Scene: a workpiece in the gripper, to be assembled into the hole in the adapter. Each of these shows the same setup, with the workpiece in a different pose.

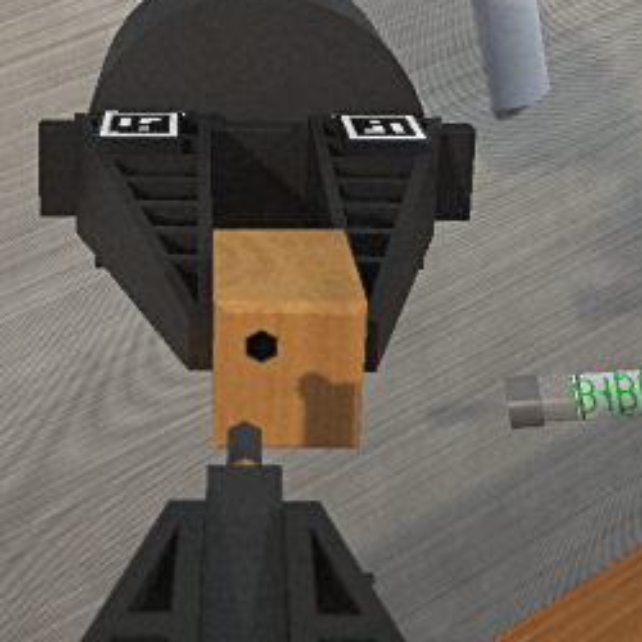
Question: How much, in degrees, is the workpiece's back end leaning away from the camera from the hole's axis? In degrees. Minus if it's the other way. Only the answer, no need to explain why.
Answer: 8
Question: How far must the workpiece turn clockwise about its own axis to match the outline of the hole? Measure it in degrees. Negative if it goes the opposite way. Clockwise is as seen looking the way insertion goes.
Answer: 1
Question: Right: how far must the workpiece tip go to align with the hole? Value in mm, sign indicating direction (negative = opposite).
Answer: 3.2
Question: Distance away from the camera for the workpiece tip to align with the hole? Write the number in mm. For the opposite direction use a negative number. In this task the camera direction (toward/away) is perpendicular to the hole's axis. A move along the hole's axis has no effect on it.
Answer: 0.9
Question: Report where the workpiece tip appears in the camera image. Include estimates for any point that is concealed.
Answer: (244, 434)
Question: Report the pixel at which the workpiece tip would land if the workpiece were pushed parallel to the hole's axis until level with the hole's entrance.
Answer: (237, 342)
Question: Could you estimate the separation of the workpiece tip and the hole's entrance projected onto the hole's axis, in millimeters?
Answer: 21.7 mm

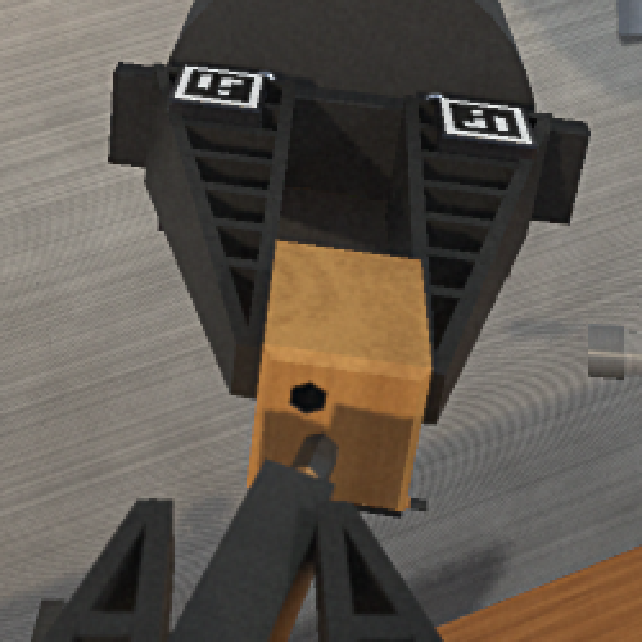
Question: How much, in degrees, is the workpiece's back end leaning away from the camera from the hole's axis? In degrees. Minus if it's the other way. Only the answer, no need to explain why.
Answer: -2
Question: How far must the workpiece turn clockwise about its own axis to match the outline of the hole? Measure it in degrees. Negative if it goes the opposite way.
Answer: 0
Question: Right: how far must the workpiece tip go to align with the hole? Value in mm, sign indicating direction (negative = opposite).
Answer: -2.0
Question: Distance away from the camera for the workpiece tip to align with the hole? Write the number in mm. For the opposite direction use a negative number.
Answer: -0.3
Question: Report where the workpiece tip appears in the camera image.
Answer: (322, 446)
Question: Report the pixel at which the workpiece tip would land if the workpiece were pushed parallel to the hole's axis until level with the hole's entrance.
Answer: (324, 401)
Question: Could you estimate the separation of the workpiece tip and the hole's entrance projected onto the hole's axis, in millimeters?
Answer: 8.1 mm

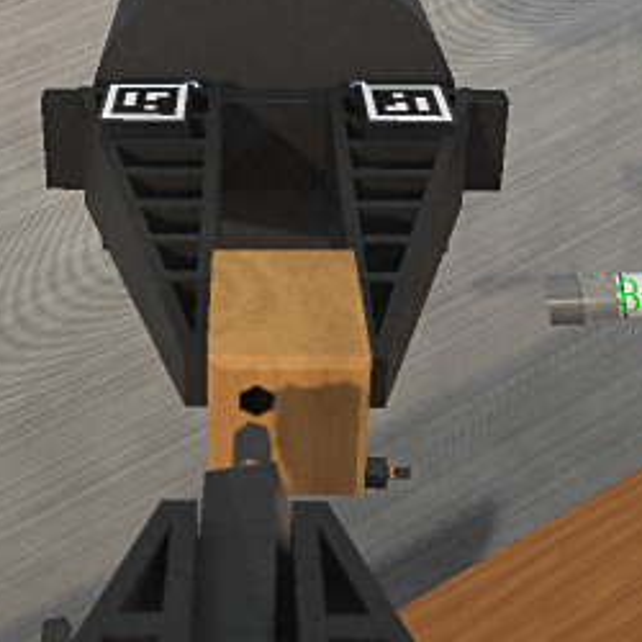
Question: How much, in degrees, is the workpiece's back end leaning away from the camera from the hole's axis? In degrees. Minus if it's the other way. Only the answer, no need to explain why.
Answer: 0
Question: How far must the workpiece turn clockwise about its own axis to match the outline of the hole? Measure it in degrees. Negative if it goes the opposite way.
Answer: 13
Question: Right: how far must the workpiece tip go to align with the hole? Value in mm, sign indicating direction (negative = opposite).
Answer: 0.5
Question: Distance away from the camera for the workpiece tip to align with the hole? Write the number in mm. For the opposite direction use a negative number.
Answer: 3.6
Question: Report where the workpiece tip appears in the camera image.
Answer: (253, 434)
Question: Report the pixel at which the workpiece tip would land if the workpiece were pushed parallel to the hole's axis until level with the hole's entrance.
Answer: (252, 378)
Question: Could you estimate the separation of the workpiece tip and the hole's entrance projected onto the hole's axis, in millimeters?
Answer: 10.2 mm

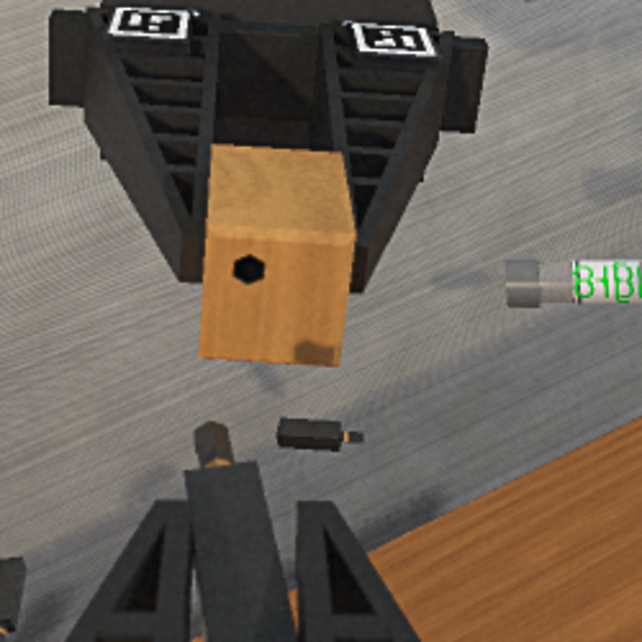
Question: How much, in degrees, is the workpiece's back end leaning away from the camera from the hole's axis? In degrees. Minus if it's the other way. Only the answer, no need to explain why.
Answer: 1
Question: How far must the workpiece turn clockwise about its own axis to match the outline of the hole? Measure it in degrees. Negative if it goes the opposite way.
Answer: 7
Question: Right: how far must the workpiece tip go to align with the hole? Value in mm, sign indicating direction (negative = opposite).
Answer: 4.5
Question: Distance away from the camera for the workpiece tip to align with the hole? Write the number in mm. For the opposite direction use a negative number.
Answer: -4.6
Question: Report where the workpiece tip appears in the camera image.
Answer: (210, 433)
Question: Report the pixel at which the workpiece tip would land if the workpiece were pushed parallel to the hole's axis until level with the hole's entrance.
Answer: (216, 296)
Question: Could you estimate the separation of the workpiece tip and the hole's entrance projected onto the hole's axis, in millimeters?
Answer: 28.0 mm

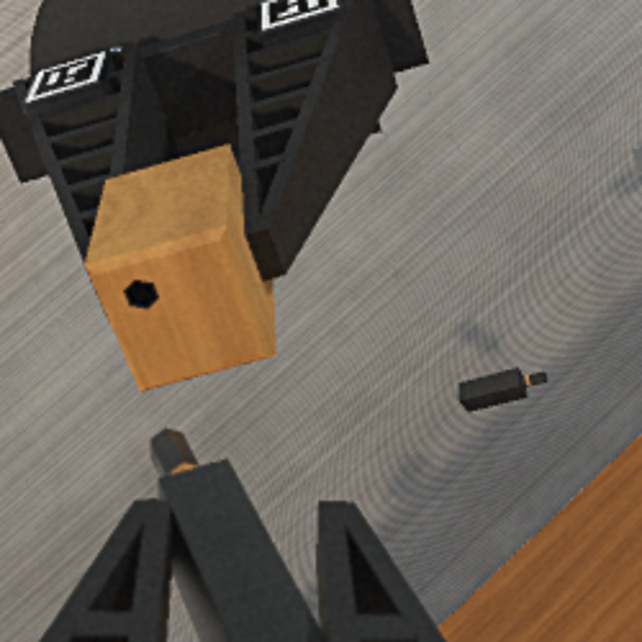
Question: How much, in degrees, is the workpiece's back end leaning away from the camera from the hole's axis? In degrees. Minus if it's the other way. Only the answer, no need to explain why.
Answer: -4
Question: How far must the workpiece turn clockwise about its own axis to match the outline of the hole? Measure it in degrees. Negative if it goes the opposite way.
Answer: -18
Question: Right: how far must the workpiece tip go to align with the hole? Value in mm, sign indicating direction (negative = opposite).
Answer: -5.4
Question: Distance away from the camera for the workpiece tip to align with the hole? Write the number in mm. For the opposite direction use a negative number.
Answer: -1.7
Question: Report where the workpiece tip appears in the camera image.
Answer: (165, 441)
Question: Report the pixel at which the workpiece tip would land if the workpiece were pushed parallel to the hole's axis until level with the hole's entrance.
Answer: (178, 309)
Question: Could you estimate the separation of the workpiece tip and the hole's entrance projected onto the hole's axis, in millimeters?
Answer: 26.5 mm

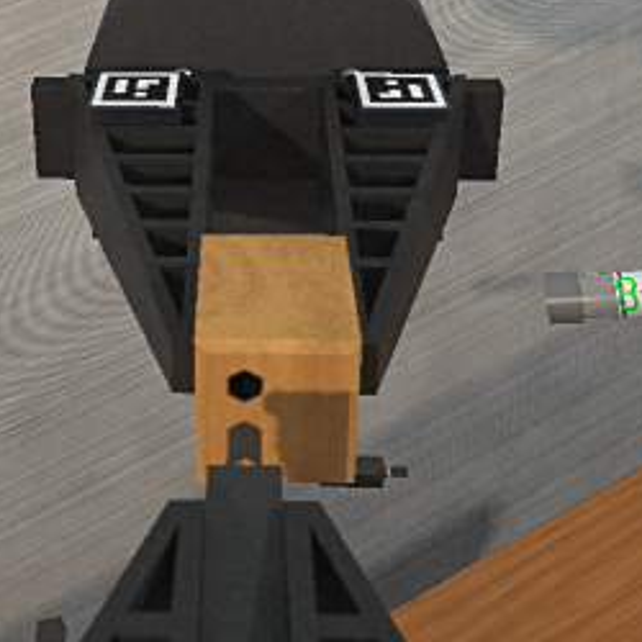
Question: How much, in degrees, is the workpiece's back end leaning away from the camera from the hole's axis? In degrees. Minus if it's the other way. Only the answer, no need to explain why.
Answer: 0
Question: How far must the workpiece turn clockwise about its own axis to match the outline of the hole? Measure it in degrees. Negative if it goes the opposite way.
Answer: 0
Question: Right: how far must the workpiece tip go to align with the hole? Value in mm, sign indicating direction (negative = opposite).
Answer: 0.0
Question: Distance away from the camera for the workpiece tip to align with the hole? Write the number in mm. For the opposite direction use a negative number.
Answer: 0.0
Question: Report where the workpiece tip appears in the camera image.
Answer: (244, 434)
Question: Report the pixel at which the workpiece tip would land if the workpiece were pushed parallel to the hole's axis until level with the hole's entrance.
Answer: (244, 386)
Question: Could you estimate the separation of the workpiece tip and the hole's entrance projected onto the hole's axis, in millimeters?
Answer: 8.7 mm

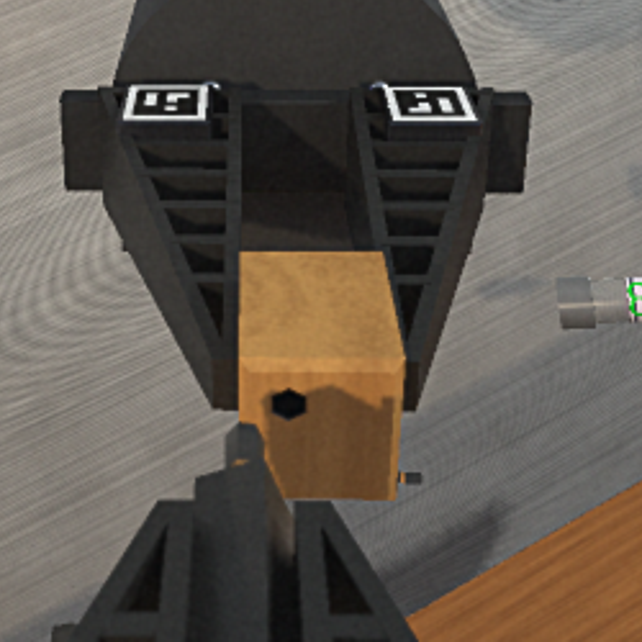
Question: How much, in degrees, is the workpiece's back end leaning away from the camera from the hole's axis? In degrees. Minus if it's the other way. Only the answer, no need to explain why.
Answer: 0
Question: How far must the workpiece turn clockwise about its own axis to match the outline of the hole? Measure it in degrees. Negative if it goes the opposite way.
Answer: 21
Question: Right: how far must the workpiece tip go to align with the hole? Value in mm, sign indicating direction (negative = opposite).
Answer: 5.5
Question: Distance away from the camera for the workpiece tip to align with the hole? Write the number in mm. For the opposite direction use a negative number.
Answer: 2.8
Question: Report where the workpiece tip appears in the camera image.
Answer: (244, 434)
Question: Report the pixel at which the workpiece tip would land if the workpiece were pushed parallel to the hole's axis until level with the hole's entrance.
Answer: (244, 386)
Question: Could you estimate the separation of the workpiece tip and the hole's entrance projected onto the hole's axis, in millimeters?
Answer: 8.6 mm

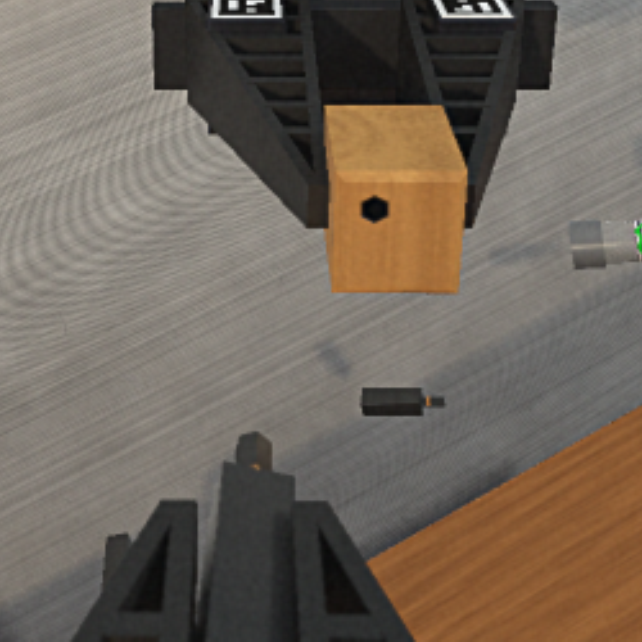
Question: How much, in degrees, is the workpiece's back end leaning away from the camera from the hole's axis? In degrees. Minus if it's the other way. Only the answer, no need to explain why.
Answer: -5
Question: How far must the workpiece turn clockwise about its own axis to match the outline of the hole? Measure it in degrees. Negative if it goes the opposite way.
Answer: -12
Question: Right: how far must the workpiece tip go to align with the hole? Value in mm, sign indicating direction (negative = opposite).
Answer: 19.8
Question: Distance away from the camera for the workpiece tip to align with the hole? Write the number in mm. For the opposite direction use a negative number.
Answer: -1.4
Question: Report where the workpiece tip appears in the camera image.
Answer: (253, 445)
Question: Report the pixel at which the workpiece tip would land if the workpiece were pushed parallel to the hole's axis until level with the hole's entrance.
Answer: (252, 229)
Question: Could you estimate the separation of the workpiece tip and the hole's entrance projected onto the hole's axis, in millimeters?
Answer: 49.1 mm
